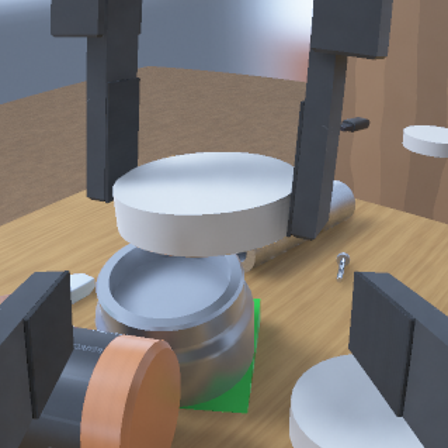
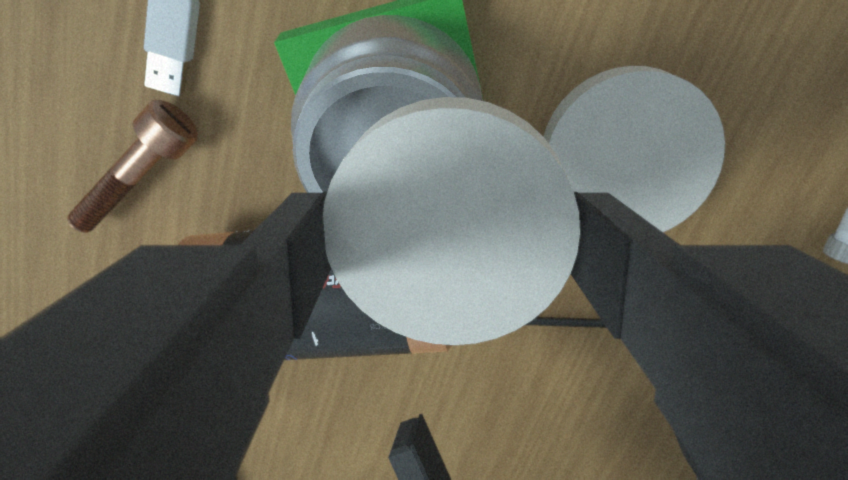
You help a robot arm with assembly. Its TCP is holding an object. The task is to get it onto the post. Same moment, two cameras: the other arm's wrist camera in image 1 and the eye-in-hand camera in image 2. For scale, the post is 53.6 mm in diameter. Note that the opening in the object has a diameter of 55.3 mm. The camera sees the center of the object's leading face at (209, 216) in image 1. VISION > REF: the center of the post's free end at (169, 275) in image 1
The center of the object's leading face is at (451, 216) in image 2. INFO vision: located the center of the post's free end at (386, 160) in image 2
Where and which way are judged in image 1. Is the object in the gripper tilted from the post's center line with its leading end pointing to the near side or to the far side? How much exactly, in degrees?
13 degrees to the near side
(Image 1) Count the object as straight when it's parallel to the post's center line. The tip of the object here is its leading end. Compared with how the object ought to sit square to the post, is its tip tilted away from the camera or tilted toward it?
Toward it
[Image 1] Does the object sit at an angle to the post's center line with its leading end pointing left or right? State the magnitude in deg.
1 degree left
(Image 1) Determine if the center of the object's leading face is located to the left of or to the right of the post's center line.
Right
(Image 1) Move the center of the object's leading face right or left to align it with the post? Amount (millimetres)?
15 mm left
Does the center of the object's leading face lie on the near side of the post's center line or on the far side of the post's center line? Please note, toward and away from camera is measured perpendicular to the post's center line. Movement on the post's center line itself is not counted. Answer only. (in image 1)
Near side
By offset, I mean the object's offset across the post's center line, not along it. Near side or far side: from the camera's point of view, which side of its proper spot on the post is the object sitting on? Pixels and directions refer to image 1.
Near side
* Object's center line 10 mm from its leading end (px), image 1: (207, 186)
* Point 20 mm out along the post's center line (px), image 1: (163, 229)
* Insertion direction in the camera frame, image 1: [0.09, 0.71, 0.70]
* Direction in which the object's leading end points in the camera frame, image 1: [0.08, 0.84, 0.53]
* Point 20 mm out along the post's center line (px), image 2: (382, 197)
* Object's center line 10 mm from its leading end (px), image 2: (449, 232)
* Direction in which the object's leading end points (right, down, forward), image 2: [0.08, -0.41, 0.91]
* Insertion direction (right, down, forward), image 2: [0.00, -0.59, 0.81]
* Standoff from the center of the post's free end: 29 mm
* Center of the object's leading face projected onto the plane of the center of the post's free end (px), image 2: (447, 160)
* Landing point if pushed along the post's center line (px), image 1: (214, 285)
